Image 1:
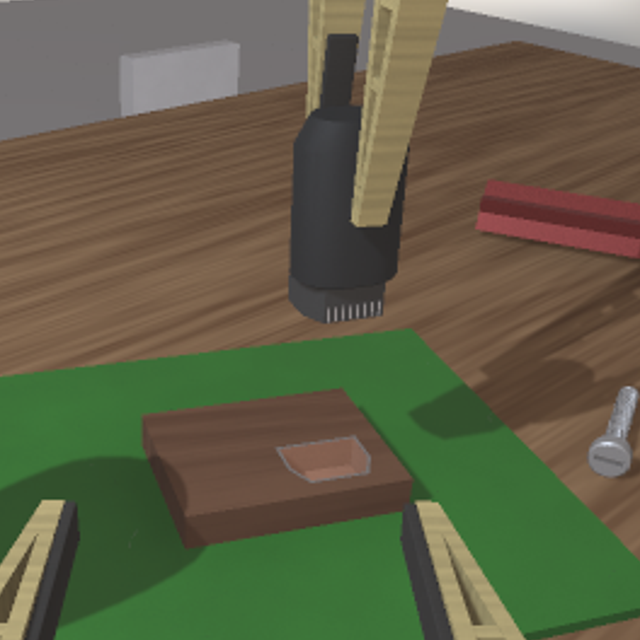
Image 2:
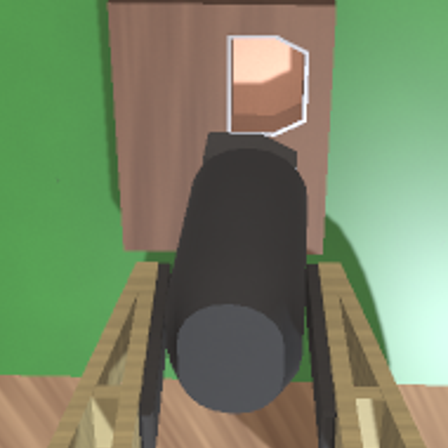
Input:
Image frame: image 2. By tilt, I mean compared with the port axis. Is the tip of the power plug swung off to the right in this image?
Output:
Yes.
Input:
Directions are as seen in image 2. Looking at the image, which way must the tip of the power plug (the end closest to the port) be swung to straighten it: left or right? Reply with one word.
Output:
left
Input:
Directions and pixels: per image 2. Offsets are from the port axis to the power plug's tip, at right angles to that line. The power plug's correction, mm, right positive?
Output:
2 mm
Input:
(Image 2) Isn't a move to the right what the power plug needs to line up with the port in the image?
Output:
Yes
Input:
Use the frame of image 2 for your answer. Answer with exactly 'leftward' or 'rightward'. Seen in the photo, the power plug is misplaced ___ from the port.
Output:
leftward
